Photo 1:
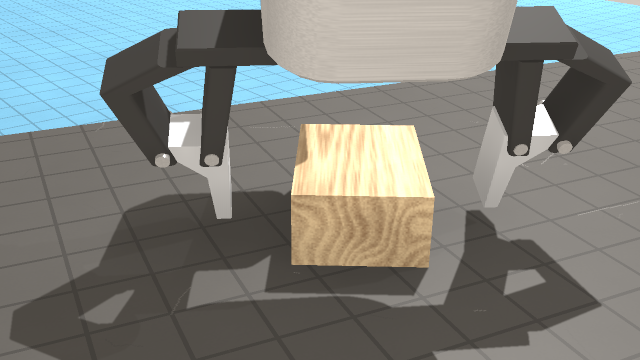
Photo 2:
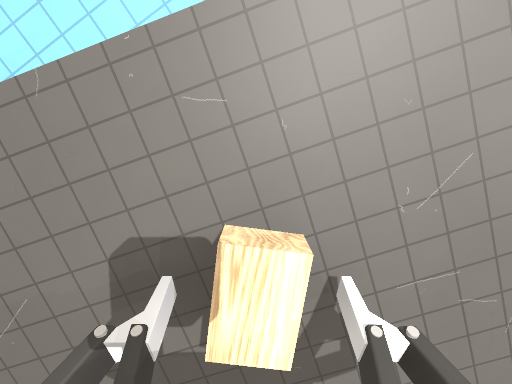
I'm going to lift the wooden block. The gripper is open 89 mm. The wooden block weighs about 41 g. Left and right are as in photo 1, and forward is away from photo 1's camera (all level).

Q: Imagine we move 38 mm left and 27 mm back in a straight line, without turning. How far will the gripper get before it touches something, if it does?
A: About 27 mm
